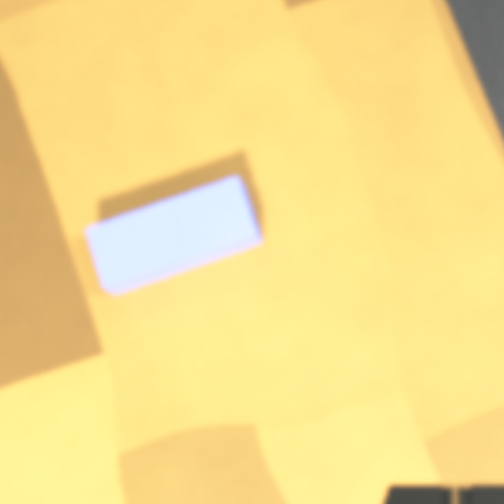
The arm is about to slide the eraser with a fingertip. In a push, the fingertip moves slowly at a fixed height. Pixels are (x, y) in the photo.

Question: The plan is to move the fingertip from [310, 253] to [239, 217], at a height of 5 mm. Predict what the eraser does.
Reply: It slides, and turns counterclockwise by about 15° (seen from above).
